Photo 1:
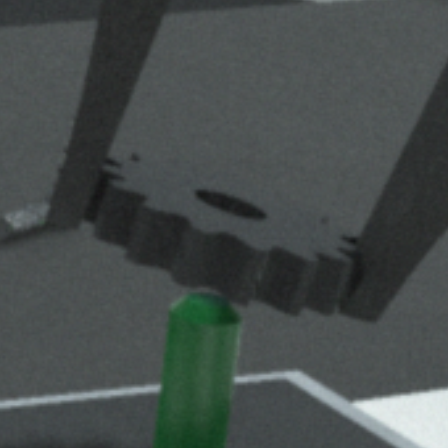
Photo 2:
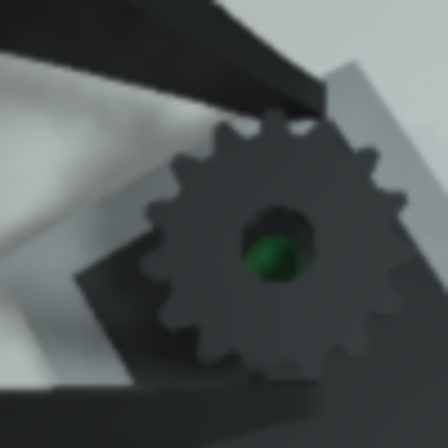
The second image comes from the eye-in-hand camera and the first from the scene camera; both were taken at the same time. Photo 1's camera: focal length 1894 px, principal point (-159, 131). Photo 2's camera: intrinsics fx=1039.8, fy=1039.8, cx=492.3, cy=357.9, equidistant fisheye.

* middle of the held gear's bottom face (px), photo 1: (212, 256)
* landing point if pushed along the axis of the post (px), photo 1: (206, 299)
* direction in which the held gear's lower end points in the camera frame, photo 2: [-0.21, 0.00, 0.98]
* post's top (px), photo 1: (207, 299)
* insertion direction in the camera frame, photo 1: [-0.07, 0.97, 0.25]
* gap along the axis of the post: 6.3 mm
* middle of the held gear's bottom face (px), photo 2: (277, 250)
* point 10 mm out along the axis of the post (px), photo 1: (216, 231)
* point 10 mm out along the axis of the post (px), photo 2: (277, 243)
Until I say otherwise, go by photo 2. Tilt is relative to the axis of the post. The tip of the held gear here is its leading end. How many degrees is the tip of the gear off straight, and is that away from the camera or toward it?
12°, away from the camera
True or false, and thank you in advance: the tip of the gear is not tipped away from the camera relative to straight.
False
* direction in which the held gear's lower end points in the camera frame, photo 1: [-0.27, 0.93, 0.26]
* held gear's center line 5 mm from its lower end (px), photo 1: (223, 224)
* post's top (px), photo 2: (278, 263)
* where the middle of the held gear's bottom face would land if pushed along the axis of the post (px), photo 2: (278, 263)
